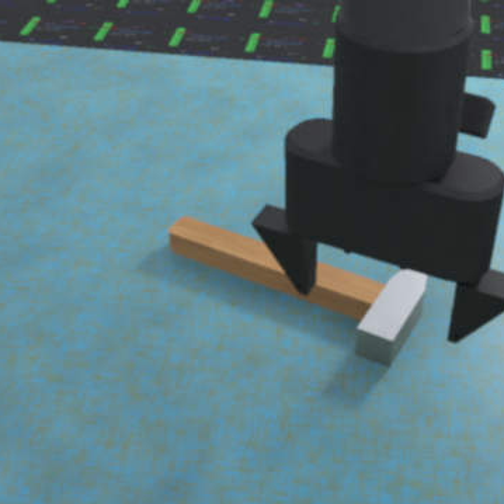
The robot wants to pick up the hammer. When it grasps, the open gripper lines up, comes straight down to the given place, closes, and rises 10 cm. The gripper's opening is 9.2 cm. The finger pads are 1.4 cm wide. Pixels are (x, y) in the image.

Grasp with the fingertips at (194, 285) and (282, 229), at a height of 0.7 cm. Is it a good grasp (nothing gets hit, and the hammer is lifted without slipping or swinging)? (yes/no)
no
